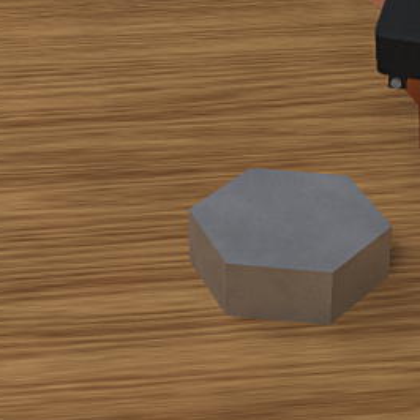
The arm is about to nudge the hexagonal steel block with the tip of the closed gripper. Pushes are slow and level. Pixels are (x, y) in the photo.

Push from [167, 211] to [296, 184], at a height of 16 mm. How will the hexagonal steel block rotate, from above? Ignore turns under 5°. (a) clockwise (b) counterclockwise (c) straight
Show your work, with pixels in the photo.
In the photo, it goes mostly right.
The center of mass is at [288, 243]. Projected to the push's height, it's at [289, 238].
The push's line passes above the center of mass.
Pushing right, above the center of mass, turns it clockwise.
Answer: a
